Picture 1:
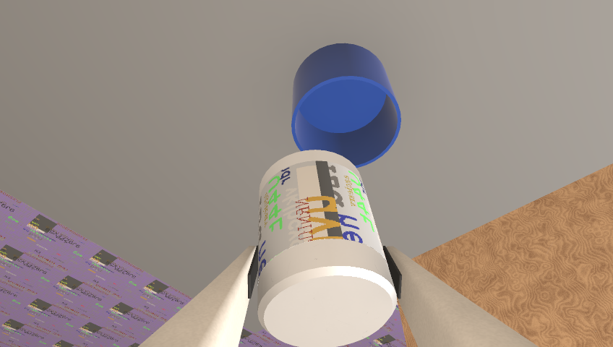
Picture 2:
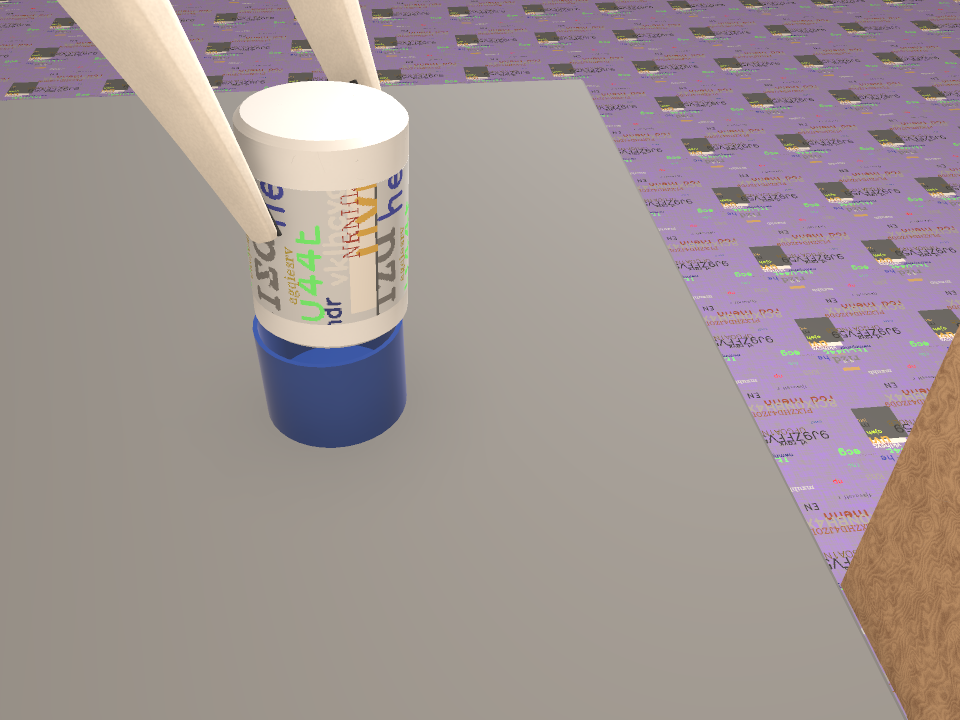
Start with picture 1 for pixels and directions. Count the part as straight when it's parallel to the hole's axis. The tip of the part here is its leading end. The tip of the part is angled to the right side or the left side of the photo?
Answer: It is angled to the left side.
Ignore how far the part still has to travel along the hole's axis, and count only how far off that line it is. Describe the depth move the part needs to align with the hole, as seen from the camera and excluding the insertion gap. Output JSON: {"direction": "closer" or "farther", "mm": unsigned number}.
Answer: {"direction": "closer", "mm": 17.2}
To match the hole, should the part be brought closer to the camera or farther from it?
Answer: Closer
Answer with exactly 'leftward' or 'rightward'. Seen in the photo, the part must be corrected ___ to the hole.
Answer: rightward
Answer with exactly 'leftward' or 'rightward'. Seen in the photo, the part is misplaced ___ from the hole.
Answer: leftward
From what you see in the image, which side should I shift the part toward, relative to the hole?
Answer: The right
